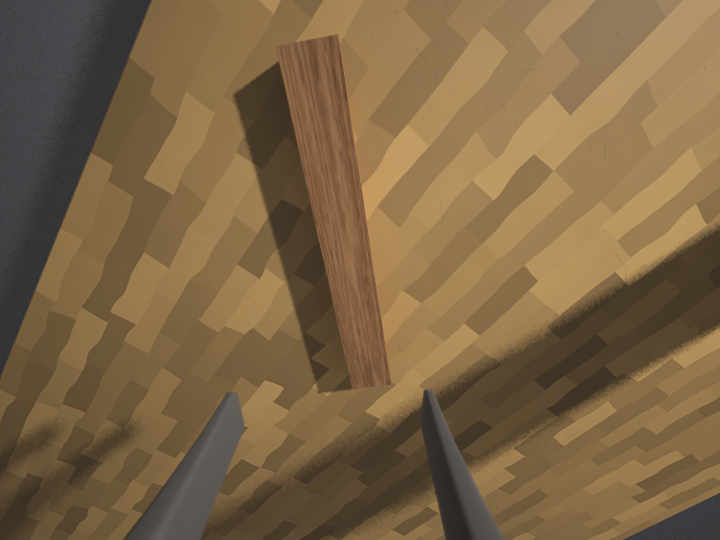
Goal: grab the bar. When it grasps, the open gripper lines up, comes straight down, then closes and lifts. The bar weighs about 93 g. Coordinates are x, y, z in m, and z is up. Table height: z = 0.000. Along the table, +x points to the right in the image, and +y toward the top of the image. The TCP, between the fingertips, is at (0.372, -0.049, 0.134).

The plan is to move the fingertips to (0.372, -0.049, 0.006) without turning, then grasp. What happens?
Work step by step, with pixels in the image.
Open fingertips: (306, 259) and (387, 258)
Their height above the table: 0.006 m
Way in: clear.
The fingers overlap it by 0.015 m from their tips.
Width at the pads: 0.034 m
Once gripped, the pads press on it about 5° from head-on.
Weight: about 93 g
Center of mass: (347, 249), 0.009 m horizontally from the middle of where it's gripped
The pads can hold that.
Answer: It's held firmly, and lifts cleanly.
